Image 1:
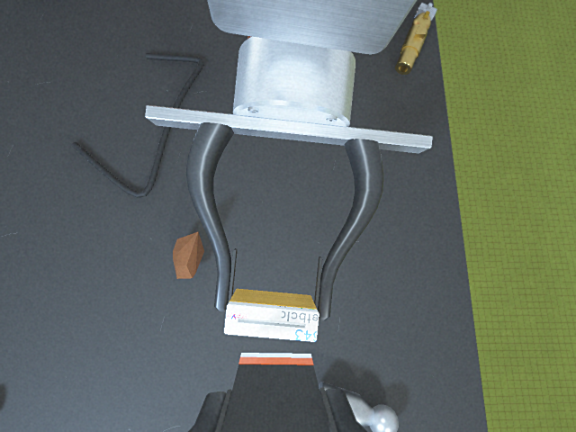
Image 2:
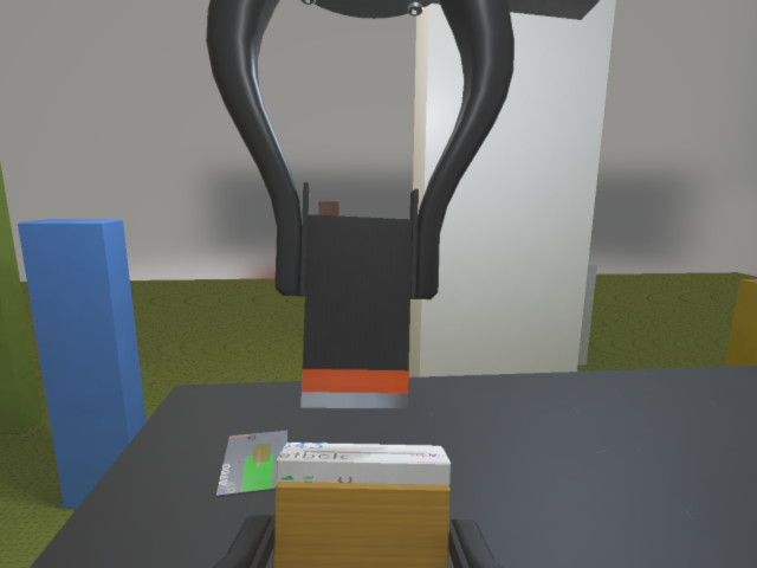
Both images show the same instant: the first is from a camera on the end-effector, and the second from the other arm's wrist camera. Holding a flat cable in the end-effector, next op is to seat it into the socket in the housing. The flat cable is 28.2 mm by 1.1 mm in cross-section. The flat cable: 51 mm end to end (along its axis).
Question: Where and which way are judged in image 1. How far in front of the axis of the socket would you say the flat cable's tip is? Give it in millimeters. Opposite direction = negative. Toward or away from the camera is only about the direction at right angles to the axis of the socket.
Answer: -10.1
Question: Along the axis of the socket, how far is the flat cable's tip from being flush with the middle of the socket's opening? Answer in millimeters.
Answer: 8.3 mm
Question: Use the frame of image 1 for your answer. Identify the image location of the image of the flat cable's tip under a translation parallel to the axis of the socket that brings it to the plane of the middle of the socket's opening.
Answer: (276, 346)
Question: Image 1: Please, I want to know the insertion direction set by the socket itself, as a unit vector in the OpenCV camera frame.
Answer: [-0.03, 0.00, 1.00]
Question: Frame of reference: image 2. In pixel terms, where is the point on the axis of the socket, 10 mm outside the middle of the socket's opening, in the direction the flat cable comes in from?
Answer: (365, 410)
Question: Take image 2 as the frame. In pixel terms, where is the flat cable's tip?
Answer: (354, 407)
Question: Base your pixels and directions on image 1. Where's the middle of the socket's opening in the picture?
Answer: (271, 323)
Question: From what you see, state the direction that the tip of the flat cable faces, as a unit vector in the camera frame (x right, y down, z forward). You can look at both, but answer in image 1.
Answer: [-0.03, 0.00, 1.00]
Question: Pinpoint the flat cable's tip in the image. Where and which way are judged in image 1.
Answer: (276, 354)
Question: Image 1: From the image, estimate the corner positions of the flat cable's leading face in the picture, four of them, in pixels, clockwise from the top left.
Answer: (241, 352), (310, 353), (310, 356), (241, 355)
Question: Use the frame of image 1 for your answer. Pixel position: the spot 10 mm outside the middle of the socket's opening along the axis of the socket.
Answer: (271, 331)
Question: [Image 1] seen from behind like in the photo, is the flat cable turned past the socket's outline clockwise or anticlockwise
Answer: anticlockwise
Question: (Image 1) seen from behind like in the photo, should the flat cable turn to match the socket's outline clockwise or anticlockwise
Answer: clockwise
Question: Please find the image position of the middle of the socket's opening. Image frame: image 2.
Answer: (364, 451)
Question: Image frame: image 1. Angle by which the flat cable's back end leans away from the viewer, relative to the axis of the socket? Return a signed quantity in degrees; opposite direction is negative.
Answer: 0.0
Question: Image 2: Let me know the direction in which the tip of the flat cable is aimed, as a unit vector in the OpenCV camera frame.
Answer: [-0.03, 1.00, -0.05]
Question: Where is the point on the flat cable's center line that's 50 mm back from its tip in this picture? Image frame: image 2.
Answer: (360, 221)
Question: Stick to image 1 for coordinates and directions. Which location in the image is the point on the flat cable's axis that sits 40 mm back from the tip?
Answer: (276, 410)
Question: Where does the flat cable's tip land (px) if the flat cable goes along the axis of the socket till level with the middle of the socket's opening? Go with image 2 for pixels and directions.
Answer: (353, 439)
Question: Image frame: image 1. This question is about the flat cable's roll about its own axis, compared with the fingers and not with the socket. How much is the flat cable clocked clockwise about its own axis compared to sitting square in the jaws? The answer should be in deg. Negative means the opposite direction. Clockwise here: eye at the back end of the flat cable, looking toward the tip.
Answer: 1.8
